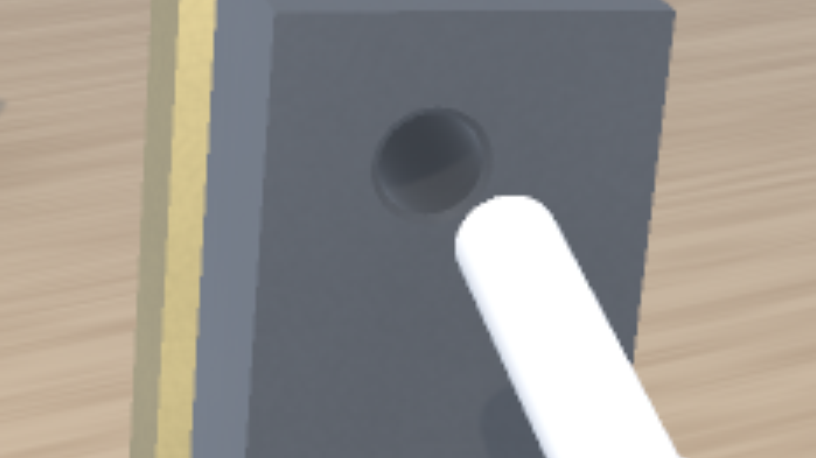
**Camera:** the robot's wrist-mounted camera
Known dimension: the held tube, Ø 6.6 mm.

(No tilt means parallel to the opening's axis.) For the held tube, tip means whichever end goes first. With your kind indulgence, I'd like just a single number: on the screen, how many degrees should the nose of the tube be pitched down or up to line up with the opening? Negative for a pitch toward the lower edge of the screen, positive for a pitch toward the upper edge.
-9°
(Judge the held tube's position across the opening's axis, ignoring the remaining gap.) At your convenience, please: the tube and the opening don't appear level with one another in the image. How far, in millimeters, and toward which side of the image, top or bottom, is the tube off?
Toward the top, 2 mm
